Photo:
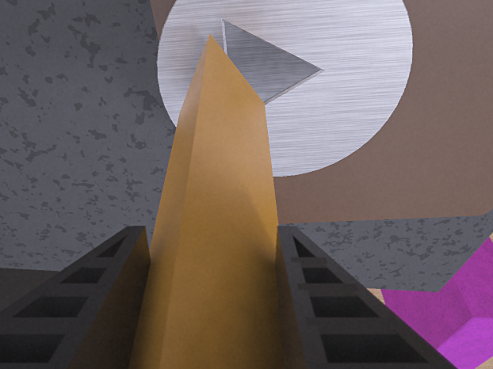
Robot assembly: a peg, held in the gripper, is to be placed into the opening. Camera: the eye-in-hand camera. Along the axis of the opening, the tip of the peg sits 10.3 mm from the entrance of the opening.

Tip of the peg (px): (218, 85)
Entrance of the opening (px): (259, 74)
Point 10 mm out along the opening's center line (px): (260, 85)
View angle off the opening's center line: 26 degrees
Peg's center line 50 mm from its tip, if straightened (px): (211, 154)
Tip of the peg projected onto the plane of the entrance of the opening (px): (219, 74)
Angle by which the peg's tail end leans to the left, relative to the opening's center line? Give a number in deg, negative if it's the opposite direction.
-1
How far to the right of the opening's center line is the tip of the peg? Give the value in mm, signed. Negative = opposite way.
-19
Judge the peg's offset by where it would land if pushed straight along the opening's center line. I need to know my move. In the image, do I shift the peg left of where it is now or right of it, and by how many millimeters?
Right of it, 19 mm
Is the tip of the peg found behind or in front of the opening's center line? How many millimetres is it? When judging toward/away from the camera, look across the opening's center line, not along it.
0 mm
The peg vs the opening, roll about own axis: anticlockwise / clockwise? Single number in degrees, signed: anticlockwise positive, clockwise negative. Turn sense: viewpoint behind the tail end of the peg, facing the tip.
-28
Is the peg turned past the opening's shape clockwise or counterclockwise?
clockwise
